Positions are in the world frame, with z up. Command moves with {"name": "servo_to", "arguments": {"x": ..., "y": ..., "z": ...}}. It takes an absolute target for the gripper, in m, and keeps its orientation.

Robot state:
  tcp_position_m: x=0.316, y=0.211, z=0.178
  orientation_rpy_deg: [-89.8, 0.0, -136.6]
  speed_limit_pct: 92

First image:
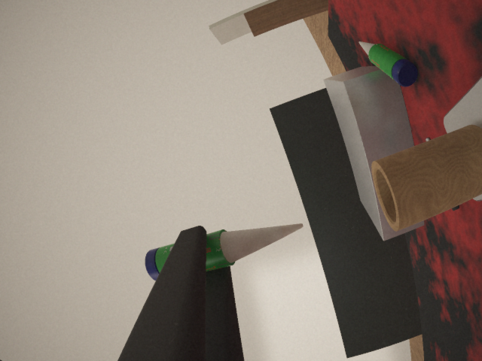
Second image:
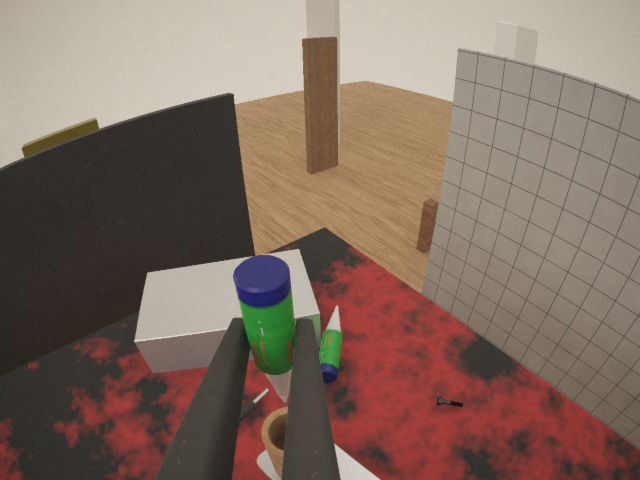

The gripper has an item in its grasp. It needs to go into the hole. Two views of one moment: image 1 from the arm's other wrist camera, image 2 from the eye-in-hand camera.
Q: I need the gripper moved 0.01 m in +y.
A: {"name": "servo_to", "arguments": {"x": 0.316, "y": 0.221, "z": 0.178}}
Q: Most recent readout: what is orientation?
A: [-89.8, 0.0, -136.6]
